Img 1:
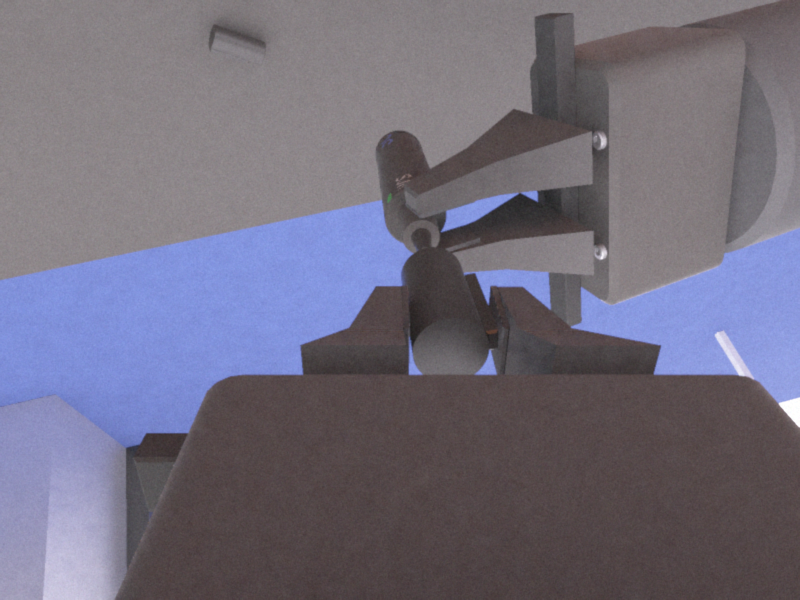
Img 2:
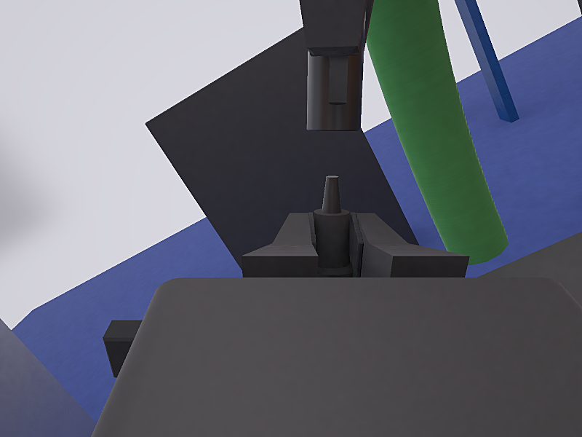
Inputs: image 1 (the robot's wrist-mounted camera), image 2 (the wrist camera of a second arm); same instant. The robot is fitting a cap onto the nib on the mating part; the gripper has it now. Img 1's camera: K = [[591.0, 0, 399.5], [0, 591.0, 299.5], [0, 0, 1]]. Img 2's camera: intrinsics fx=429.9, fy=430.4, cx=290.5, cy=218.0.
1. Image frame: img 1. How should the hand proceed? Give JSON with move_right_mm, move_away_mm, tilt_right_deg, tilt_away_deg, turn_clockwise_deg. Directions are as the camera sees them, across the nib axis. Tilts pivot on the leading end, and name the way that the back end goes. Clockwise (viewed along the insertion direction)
{"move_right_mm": -0.1, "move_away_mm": 0.0, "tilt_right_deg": 0, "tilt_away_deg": 0, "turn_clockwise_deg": 0}
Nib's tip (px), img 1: [425, 253]
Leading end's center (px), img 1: [431, 274]
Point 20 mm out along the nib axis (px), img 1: [434, 287]
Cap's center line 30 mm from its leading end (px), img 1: [448, 339]
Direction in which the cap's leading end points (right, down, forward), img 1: [-0.07, -0.48, 0.88]
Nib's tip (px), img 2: [332, 176]
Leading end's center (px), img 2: [333, 130]
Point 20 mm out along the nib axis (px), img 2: [333, 106]
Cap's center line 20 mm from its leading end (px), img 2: [335, 56]
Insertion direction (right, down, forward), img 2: [0.00, 0.97, 0.23]
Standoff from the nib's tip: 13.3 mm
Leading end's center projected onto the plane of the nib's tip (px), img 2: [332, 176]
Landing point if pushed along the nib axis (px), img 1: [425, 252]
